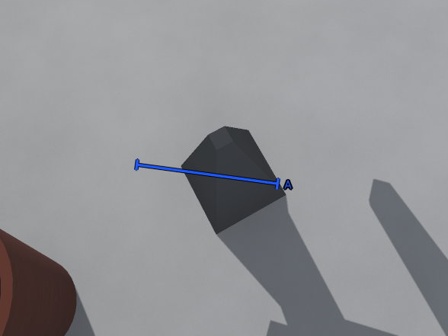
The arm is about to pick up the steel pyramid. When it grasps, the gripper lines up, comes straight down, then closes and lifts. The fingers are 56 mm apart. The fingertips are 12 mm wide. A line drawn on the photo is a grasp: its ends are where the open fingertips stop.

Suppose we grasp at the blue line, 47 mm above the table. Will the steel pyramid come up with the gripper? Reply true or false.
false
